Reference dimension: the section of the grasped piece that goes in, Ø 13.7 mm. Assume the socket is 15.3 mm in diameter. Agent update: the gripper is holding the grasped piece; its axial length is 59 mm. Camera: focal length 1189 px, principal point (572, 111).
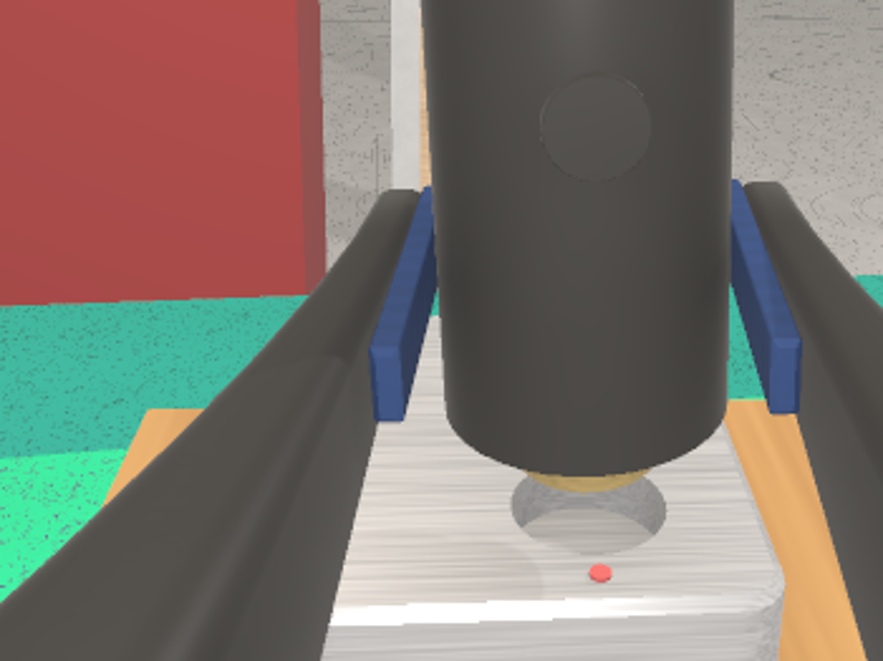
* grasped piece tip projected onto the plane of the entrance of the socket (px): (583, 530)

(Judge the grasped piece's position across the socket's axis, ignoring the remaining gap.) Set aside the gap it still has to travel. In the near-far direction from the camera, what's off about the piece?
It's too near the camera.

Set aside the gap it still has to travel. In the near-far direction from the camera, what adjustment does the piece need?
Move it farther from the camera.
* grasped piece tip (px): (587, 450)
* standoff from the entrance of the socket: 9 mm
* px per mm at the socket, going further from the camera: 6.2
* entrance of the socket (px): (588, 504)
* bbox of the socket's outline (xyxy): [511, 460, 666, 554]
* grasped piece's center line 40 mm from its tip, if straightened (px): (605, 26)

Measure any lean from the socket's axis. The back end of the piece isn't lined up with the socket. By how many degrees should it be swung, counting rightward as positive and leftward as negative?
+3°
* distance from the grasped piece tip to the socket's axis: 4 mm
